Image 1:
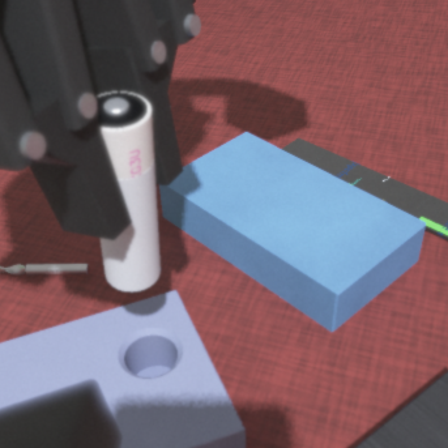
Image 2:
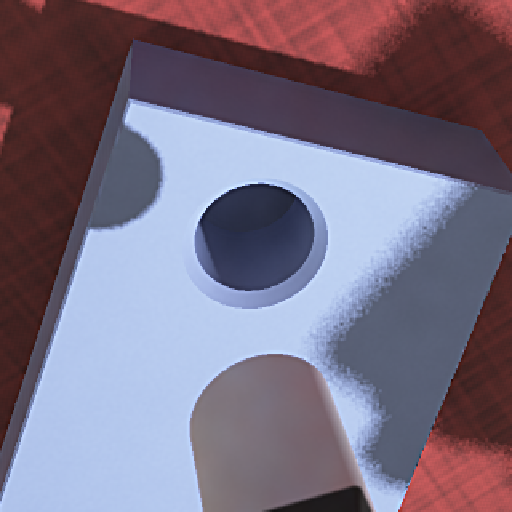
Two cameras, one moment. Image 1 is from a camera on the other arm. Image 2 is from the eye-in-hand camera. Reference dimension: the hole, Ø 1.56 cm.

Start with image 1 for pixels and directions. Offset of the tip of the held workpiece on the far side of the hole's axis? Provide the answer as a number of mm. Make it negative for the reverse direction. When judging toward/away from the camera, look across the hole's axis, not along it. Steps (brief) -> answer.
Image 1: tip at [133, 271], hole at [150, 352]
Image 2: tip at [261, 414], hole at [256, 244]
Let g be the gap along the axis, d the offset away from image 1's camera, and s the offset to the right in image 1
s ≈ -1.1 mm
In image 1 it looks 21.2 mm out along the axis: 0.64 g + 0.77 d = 21.2
In image 2 it looks 15.9 mm out along the axis: 0.53 g - 0.5 d - 0.68 s = 15.9
Solving: g = 30.6 mm, d = 2.1 mm
Answer: 2.1
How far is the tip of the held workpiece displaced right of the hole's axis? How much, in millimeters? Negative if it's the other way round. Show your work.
Tip at [133, 271], hole at [150, 352]
Gap along the axis ≈ 30.5 mm
Pushed straight in, it lands at [145, 347]
Its miss has a component of 3.9 px left
Scale that way ≈ 3.47 px/mm
Offset = 3.9 / 3.47 = 1.1 mm
Answer: -1.1
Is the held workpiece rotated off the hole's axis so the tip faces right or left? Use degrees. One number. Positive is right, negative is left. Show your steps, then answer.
Tip at [133, 271]
50 mm back along its center line: [116, 109]
If it were straight, that would be at [104, 100]
The difference has a component of 10.7 px right
At about 4.8 px/mm, that's 10.7 / 4.8 = 2.2 mm
Its back end leans asin(2.2 / 50) = 3° that way, so its tip points left
Answer: -3
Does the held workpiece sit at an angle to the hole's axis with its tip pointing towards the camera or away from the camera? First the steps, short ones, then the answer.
Tip at [133, 271]
50 mm back along its center line: [116, 109]
If it were straight, that would be at [104, 100]
The difference has a component of 9.6 px towards the camera
At about 2.34 px/mm, that's 9.6 / 2.34 = 4.1 mm
Its back end leans asin(4.1 / 50) = 5° that way, so its tip points away from the camera
Answer: away
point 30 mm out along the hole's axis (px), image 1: [138, 277]
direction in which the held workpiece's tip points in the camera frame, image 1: [0.00, 0.71, 0.71]
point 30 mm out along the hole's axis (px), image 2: [283, 407]
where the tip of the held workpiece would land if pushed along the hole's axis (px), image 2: [238, 246]
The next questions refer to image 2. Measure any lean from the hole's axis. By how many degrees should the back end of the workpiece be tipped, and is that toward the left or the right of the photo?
5°, toward the left.
